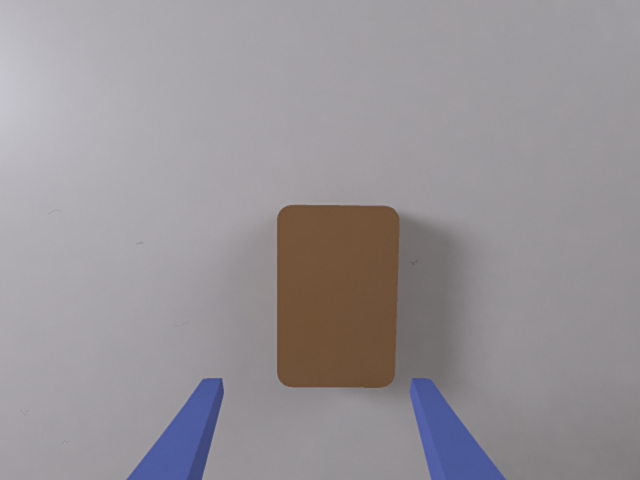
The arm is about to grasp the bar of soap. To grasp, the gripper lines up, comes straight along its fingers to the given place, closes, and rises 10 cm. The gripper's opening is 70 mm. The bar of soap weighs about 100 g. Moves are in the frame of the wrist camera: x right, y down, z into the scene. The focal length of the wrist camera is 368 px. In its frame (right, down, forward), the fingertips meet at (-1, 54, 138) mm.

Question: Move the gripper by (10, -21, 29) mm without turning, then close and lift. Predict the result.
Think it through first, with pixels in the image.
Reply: Open fingertips: (262, 313) and (417, 314)
Their height above the table: 33 mm
Way in: clear.
Between the pads: nothing. They close 6 mm short of it.
Answer: The fingers miss it, and close on air.

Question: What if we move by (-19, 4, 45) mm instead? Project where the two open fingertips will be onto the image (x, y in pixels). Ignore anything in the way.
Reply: (208, 357) and (349, 357)

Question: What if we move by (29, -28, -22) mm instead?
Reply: (298, 324) and (521, 324)

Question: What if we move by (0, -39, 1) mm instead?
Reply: (223, 279) and (410, 280)
